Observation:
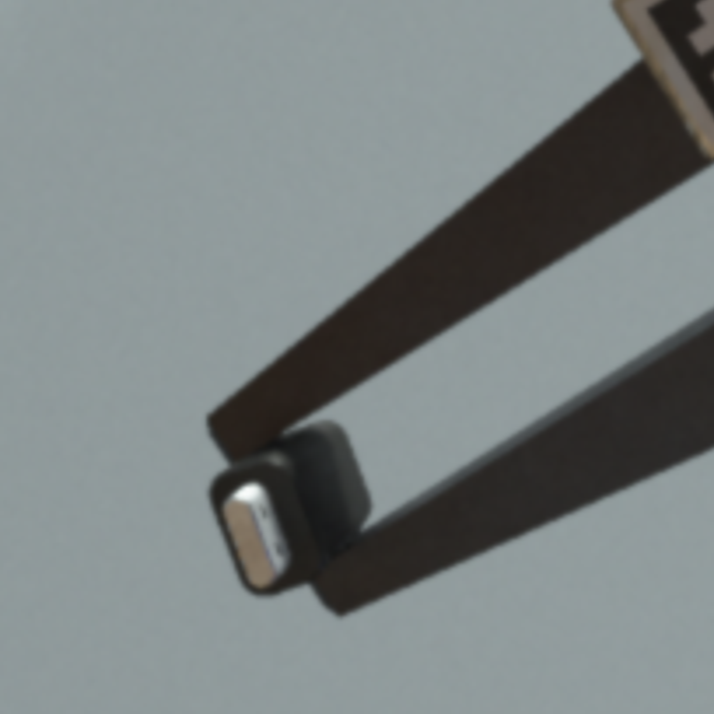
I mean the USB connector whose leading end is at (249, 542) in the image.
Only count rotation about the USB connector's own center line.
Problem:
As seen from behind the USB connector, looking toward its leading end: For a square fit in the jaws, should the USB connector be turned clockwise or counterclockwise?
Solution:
Clockwise
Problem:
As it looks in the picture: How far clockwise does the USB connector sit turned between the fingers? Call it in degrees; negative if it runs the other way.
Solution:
+13
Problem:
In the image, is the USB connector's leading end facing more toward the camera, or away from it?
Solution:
Toward
